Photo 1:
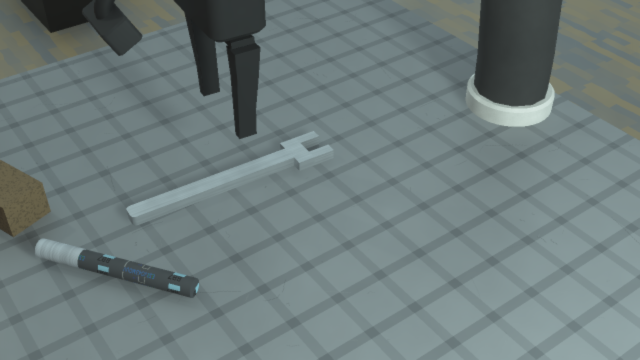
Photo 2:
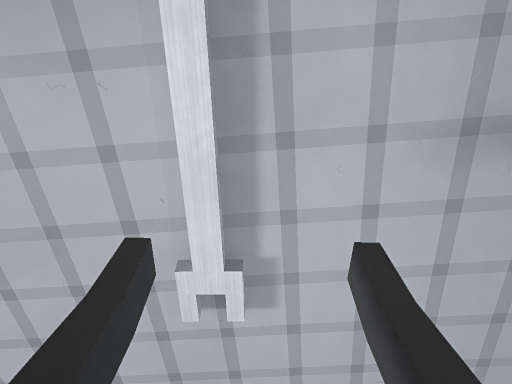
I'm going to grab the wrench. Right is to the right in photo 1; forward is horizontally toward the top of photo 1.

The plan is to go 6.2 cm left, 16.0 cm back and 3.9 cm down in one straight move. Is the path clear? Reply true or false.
true
